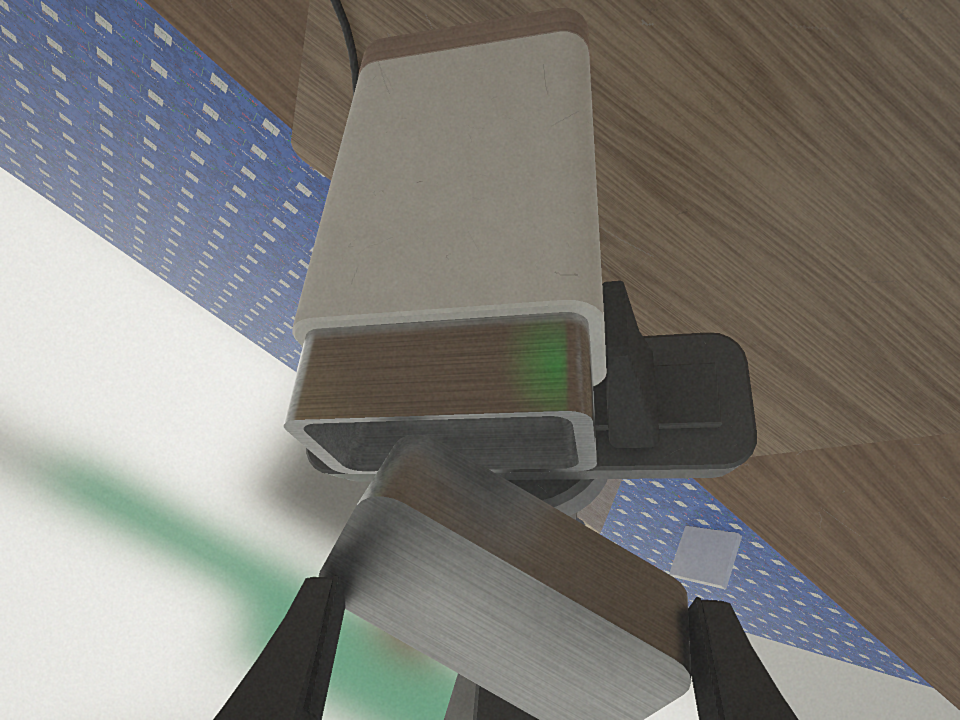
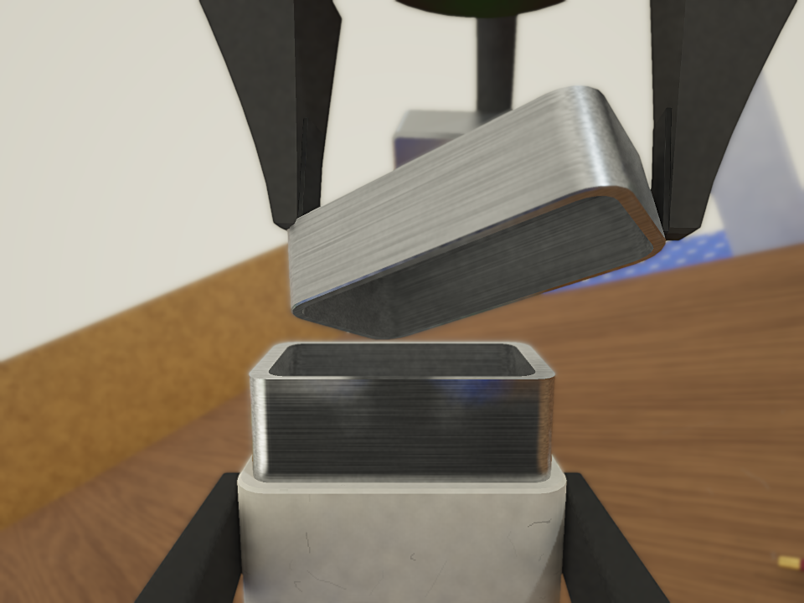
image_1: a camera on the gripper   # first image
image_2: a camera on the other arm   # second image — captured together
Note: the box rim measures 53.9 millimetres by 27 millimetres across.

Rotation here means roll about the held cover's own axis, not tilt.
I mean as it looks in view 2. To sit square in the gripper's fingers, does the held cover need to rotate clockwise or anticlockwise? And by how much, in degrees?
25.4° clockwise
